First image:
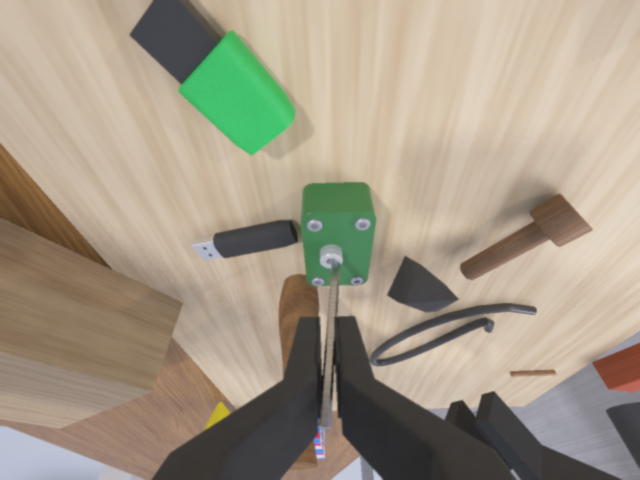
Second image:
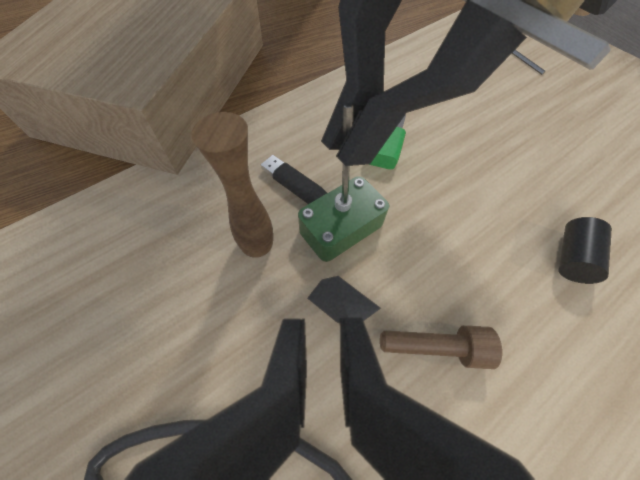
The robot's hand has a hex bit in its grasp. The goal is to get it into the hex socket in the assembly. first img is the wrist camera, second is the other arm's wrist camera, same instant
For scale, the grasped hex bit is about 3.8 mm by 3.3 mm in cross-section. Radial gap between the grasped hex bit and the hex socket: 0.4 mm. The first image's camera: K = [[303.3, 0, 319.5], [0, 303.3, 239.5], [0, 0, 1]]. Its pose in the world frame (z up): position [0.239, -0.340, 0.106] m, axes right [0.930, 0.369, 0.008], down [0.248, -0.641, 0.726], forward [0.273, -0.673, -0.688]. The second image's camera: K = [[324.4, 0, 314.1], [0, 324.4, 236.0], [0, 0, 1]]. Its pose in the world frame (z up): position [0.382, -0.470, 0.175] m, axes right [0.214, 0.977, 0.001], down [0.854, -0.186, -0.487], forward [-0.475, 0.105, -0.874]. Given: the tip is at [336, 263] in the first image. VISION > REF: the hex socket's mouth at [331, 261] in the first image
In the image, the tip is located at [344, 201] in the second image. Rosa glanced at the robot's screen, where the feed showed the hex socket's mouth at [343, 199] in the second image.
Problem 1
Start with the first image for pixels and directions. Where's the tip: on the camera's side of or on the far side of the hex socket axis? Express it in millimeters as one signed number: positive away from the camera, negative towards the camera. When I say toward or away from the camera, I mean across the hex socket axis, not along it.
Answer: 1
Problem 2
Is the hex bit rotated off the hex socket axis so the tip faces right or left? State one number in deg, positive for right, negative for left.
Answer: 6
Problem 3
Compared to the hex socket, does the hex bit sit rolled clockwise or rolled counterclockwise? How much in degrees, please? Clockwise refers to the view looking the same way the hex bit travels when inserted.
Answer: Can't tell exactly from this view: somewhere between 24 degrees clockwise and 14 degrees counterclockwise. I'd look again from closer, or from another side.
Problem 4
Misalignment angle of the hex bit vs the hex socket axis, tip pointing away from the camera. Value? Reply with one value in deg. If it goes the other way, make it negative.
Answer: 0
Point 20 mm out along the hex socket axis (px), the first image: [333, 303]
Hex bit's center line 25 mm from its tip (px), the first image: [332, 316]
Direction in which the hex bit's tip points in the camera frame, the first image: [0.09, -0.72, 0.69]
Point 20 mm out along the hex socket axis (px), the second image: [346, 176]
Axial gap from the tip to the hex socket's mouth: 0 mm
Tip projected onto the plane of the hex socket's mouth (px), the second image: [344, 201]
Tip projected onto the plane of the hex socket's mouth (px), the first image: [335, 262]
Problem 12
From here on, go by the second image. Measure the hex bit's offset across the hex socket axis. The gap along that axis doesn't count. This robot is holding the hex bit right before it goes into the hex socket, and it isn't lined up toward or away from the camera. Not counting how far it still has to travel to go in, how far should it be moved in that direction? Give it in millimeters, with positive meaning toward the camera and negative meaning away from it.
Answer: -2 mm
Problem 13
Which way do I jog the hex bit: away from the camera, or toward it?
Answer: away
